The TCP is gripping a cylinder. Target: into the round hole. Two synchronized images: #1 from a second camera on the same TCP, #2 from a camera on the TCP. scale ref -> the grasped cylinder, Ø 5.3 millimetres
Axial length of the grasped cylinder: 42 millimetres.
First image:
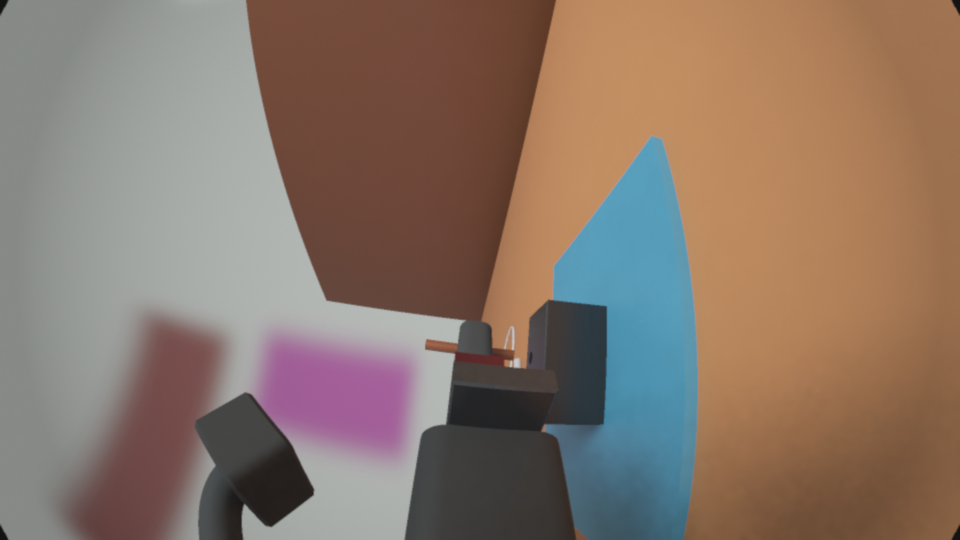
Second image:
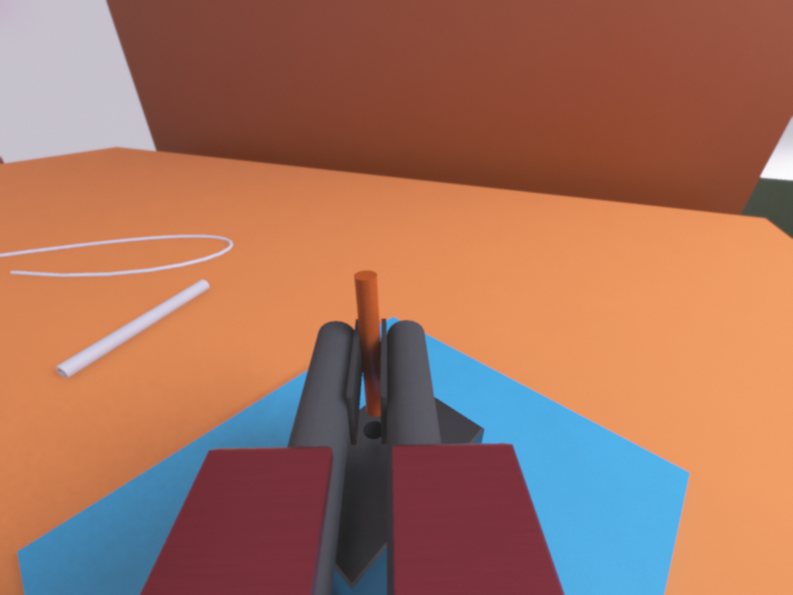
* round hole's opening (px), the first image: [530, 358]
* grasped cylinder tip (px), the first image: [513, 355]
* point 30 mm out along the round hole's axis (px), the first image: [469, 352]
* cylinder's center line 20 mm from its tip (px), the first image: [472, 350]
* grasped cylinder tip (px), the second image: [375, 409]
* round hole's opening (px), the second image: [373, 429]
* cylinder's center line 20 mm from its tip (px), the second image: [371, 353]
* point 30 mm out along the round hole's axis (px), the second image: [370, 352]
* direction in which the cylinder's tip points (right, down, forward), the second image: [0.02, 0.87, 0.48]
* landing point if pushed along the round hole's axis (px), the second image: [376, 429]
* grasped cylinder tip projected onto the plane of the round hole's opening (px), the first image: [530, 357]
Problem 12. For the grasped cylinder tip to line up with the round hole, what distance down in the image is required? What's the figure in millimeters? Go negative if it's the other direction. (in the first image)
0.6
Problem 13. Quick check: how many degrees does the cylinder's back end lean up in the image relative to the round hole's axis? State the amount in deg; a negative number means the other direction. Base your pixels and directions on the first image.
1
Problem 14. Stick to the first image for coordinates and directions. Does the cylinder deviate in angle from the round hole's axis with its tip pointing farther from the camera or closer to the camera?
closer
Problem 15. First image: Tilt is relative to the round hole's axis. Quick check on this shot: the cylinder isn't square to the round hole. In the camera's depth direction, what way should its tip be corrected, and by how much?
Away from the camera, 3°
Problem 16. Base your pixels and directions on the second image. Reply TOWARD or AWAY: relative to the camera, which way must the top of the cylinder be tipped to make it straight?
TOWARD
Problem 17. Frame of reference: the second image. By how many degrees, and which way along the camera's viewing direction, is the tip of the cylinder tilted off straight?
3° toward the camera
